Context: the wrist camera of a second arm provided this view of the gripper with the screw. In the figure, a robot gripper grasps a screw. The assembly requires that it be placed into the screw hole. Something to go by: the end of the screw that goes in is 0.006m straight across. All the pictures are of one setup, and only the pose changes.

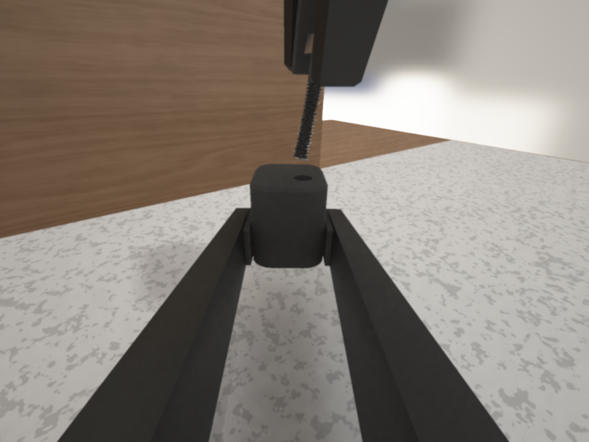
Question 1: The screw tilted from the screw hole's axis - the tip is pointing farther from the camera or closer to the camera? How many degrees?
Closer, 5.8°
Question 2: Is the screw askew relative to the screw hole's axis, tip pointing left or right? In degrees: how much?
Left, 9.9°
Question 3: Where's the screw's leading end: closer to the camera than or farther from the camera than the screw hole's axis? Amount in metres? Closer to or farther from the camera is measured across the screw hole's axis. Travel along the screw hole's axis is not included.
Farther, 0.0031 m
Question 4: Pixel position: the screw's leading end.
[300, 158]
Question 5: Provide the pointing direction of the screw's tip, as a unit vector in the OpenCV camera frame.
[-0.19, 0.92, 0.33]

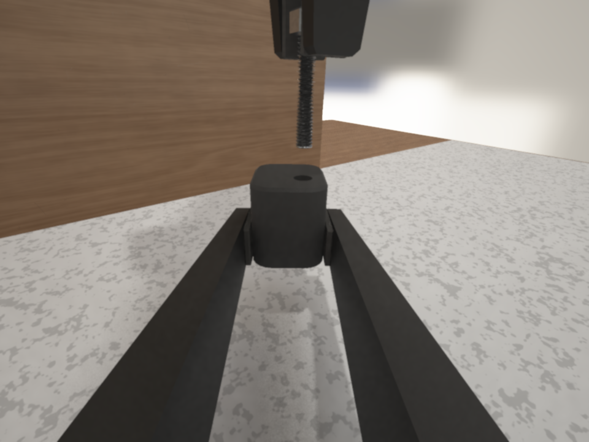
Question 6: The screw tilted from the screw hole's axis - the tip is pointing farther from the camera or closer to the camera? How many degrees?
0.0°
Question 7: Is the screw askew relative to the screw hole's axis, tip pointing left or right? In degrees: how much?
0.0°
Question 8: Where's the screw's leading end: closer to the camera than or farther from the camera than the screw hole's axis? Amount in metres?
0.0000 m
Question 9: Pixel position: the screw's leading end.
[303, 147]
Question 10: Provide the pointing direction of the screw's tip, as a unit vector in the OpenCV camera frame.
[-0.02, 0.91, 0.42]

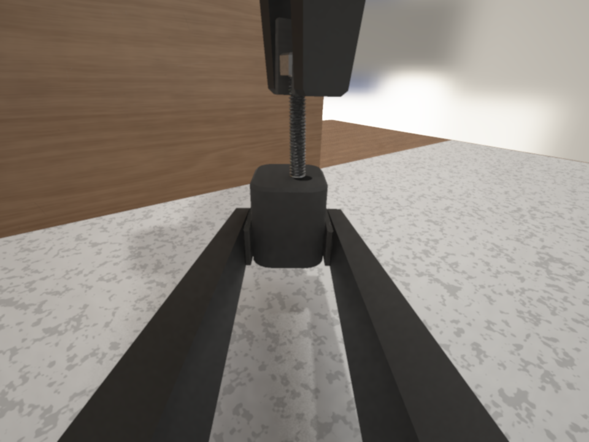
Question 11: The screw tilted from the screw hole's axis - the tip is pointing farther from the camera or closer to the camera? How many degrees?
Farther, 2.5°
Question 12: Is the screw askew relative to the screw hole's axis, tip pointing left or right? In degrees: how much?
Right, 1.4°
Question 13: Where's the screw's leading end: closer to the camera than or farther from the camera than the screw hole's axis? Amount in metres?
Farther, 0.0017 m
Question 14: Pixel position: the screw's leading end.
[297, 175]
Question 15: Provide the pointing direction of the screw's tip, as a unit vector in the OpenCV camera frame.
[0.01, 0.89, 0.46]

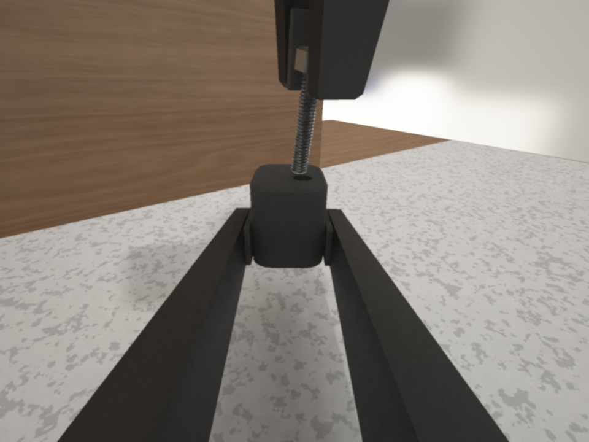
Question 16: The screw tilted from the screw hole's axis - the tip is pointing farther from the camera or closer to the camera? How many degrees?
Farther, 10.3°
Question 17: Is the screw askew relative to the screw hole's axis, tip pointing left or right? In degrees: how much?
Left, 5.8°
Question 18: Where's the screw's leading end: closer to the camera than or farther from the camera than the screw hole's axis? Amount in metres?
Farther, 0.0023 m
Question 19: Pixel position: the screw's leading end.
[298, 171]
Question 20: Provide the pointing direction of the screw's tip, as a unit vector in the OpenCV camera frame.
[-0.11, 0.81, 0.58]

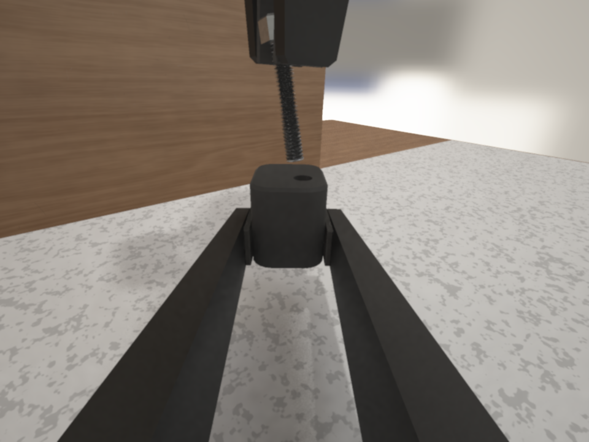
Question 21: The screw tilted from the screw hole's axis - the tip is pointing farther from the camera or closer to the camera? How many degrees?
Closer, 1.3°
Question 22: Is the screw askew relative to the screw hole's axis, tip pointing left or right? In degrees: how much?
Right, 8.2°
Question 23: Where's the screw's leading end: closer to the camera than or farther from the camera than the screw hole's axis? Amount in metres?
Closer, 0.0084 m
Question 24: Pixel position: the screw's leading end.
[294, 160]
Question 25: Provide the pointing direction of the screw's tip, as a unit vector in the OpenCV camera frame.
[0.12, 0.91, 0.40]

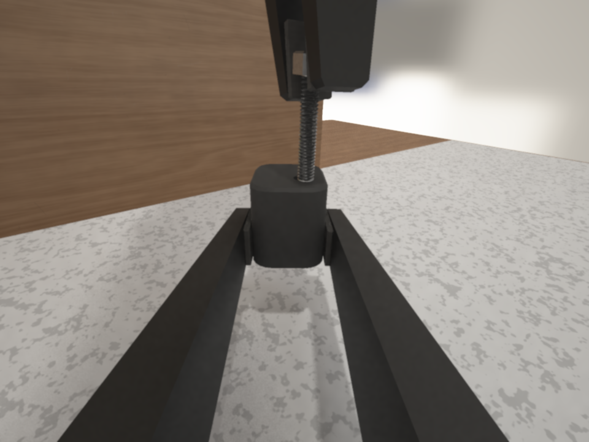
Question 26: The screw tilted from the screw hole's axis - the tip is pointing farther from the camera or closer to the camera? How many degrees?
Farther, 4.8°
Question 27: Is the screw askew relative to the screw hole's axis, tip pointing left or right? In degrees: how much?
Left, 0.8°
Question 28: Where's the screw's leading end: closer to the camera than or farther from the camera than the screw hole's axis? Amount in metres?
Closer, 0.0030 m
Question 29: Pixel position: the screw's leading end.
[305, 179]
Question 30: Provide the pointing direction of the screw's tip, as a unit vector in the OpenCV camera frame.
[-0.03, 0.87, 0.50]

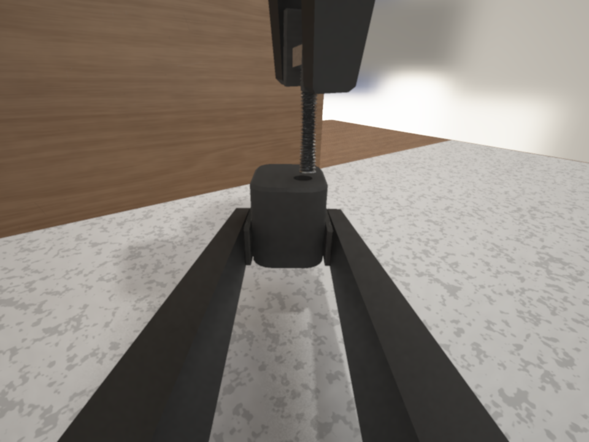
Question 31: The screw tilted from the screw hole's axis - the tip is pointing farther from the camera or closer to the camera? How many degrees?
Closer, 7.2°
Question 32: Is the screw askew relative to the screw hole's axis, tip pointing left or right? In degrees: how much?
Right, 1.0°
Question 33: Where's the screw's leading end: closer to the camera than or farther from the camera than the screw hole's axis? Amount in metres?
Closer, 0.0020 m
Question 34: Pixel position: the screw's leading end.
[307, 172]
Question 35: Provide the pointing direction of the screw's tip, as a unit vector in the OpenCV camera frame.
[-0.01, 0.95, 0.31]

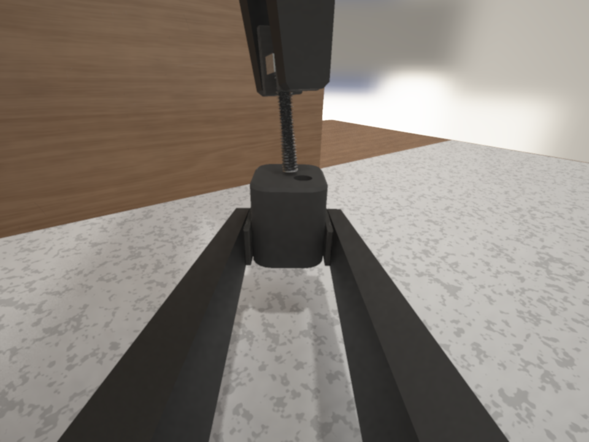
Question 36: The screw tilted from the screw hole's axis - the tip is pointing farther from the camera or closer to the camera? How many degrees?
Closer, 5.7°
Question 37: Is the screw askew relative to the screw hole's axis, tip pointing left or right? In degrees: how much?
Right, 5.1°
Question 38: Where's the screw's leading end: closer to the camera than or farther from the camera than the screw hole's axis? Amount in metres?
Farther, 0.0045 m
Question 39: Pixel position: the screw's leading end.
[290, 171]
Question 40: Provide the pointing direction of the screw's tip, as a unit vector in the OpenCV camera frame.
[0.07, 0.94, 0.33]
